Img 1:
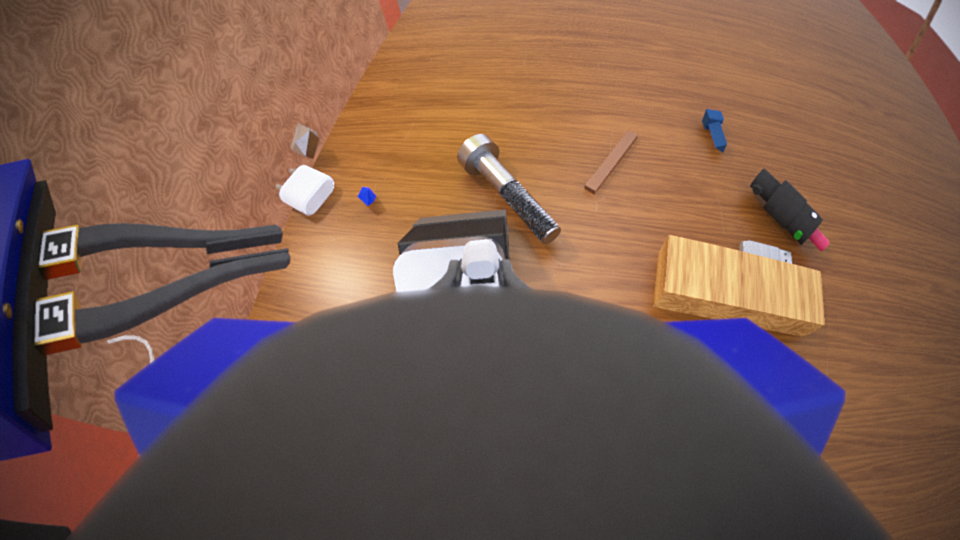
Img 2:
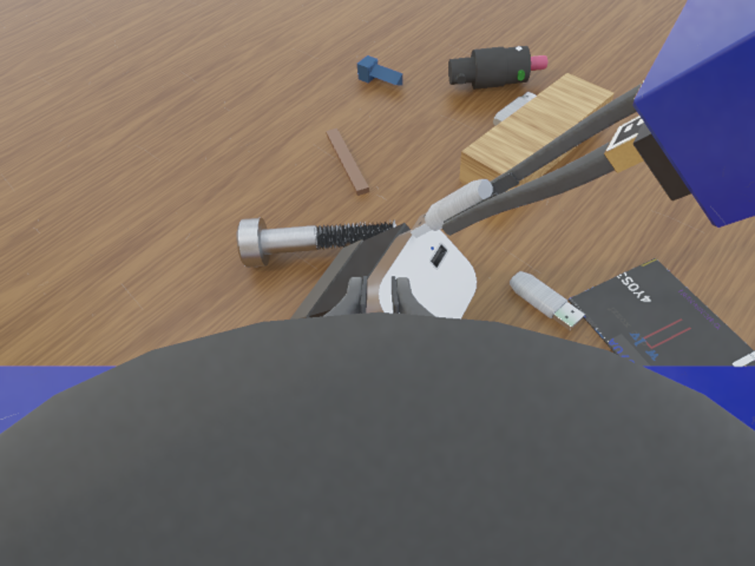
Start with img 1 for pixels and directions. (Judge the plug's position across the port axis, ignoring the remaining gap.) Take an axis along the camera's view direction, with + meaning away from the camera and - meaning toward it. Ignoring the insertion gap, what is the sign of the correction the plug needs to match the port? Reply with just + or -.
+

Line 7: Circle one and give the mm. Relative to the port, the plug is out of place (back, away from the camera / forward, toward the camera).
Forward, toward the camera, 17.6 mm

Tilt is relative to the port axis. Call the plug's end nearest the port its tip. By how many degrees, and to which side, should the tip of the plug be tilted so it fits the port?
3.2° to the right

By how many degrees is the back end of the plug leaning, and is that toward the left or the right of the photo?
3.2°, toward the right.

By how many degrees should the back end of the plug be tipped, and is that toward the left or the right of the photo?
3.2°, toward the left.

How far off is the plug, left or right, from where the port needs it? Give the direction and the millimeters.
4.4 mm left

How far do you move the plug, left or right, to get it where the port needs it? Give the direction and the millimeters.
4.4 mm right

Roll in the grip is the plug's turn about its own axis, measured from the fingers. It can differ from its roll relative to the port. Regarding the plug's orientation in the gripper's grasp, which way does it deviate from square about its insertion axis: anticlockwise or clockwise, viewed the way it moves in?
Anticlockwise

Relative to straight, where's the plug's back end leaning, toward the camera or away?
It's leaning toward the camera.
